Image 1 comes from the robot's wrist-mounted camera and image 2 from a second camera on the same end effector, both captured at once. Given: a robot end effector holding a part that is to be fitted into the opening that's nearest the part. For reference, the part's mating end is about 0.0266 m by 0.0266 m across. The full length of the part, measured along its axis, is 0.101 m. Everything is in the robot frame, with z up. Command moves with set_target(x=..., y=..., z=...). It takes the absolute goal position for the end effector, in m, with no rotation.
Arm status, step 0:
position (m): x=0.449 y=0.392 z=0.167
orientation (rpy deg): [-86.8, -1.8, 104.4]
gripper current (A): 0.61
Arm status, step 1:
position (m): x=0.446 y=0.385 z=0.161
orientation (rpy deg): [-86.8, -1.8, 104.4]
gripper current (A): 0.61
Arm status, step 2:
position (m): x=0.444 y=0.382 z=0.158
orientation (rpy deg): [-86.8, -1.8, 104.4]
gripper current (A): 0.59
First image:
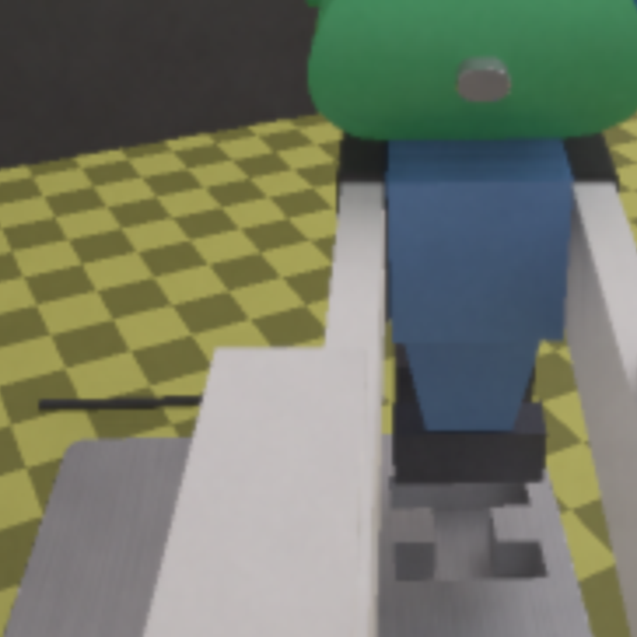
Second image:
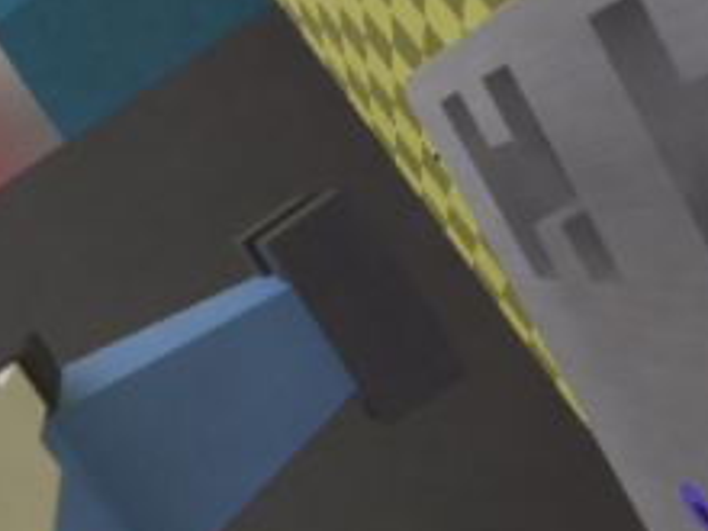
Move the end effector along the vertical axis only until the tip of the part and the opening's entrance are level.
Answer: set_target(x=0.444, y=0.382, z=0.138)
